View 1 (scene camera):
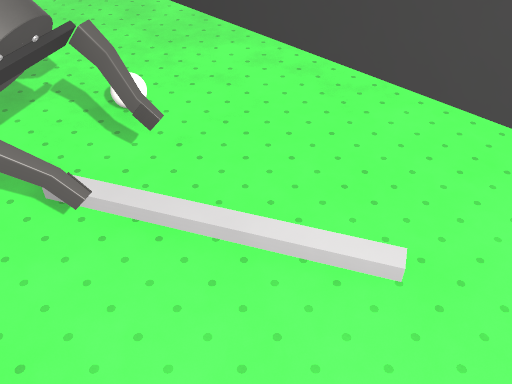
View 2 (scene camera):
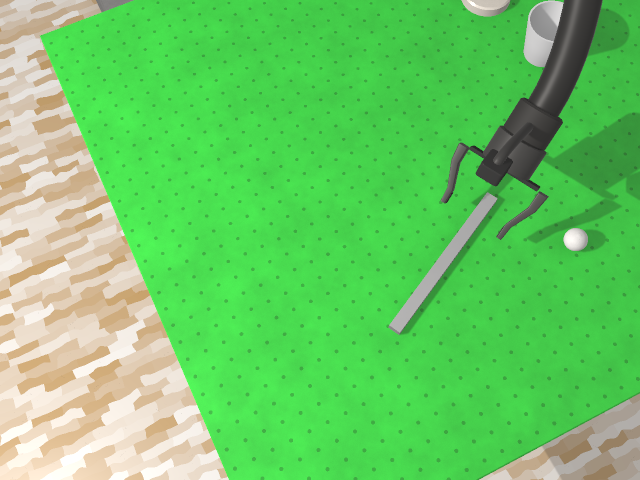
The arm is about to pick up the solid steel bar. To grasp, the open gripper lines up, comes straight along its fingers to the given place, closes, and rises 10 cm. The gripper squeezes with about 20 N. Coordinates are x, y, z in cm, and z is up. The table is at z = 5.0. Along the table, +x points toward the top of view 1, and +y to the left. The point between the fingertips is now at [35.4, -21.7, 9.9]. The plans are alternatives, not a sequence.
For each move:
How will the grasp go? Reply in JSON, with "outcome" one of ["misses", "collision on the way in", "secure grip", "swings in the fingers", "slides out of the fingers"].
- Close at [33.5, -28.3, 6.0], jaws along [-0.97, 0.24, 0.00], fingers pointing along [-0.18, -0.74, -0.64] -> {"outcome": "secure grip"}
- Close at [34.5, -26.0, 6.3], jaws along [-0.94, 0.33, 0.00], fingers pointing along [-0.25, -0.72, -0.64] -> {"outcome": "secure grip"}
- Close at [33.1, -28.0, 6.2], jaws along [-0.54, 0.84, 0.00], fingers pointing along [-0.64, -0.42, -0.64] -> {"outcome": "slides out of the fingers"}
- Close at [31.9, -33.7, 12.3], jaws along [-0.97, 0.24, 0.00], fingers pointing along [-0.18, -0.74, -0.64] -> {"outcome": "misses"}
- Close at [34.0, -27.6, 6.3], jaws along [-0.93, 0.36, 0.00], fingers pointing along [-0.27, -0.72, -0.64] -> {"outcome": "secure grip"}
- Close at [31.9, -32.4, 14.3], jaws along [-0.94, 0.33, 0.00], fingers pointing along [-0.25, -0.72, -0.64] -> {"outcome": "misses"}
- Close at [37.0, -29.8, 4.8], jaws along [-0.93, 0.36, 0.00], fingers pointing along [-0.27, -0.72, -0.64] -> {"outcome": "collision on the way in"}
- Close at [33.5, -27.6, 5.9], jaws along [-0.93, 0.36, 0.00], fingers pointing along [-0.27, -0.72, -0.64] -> {"outcome": "secure grip"}
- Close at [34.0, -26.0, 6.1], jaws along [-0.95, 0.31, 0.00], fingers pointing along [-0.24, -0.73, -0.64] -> {"outcome": "secure grip"}
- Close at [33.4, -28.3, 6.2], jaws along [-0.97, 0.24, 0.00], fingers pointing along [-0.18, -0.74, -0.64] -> {"outcome": "secure grip"}
